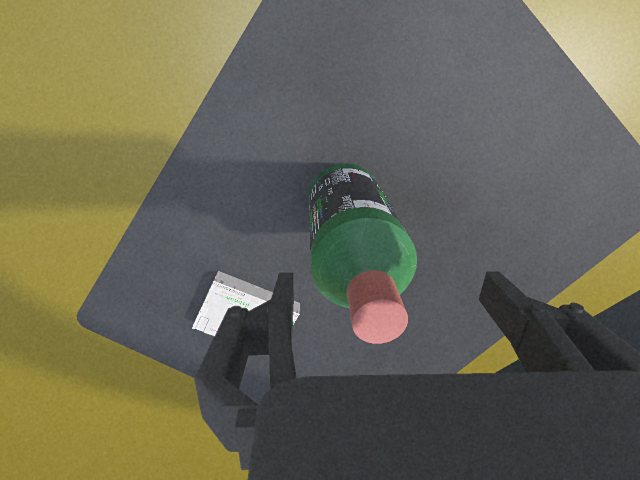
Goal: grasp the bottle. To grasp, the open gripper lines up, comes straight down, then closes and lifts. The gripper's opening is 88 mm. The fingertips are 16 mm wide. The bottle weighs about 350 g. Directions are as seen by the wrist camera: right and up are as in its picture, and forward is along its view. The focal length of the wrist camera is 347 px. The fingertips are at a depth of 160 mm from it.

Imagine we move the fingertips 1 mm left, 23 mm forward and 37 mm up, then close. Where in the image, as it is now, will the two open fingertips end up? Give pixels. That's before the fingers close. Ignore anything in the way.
[294, 210] and [460, 211]

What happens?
The fingers miss it, and close on air.
